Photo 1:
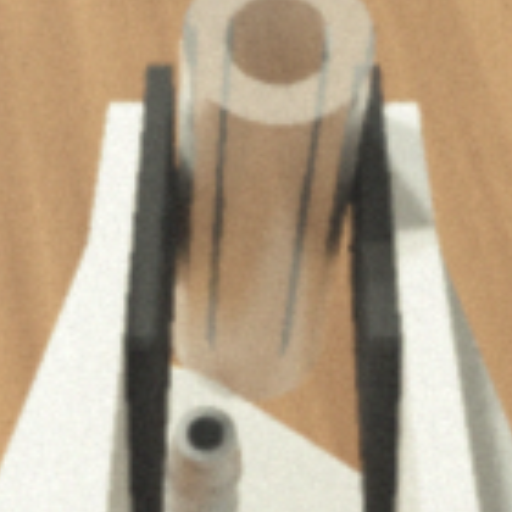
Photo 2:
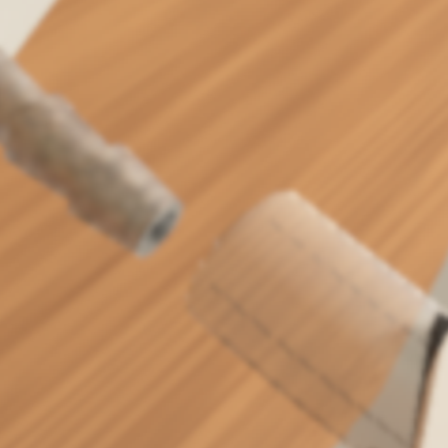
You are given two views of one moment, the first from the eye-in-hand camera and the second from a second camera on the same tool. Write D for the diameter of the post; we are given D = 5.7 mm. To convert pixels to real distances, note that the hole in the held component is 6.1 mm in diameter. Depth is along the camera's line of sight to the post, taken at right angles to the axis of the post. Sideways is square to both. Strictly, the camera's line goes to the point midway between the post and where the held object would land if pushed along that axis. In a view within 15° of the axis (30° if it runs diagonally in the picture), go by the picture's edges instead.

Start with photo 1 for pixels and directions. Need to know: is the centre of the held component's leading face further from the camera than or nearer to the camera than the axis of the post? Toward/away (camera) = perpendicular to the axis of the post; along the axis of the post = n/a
Further
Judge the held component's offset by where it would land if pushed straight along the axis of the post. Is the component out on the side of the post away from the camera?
Yes
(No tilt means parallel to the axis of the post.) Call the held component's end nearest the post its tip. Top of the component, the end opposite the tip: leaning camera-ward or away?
Camera-ward
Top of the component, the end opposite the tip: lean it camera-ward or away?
Away
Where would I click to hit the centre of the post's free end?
(205, 433)
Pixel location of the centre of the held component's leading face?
(248, 330)
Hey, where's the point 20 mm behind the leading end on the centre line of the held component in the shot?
(261, 204)
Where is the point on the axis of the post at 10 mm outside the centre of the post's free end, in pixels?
(209, 364)
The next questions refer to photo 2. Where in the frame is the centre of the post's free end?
(160, 229)
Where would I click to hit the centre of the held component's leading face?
(241, 253)
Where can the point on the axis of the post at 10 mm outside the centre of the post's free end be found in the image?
(286, 323)
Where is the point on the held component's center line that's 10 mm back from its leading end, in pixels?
(354, 346)
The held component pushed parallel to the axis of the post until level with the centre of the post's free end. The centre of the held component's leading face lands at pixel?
(203, 225)
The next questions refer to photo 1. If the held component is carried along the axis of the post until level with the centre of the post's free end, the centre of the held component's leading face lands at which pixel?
(246, 353)
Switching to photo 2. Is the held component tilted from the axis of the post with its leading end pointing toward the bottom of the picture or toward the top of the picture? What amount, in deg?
4° up
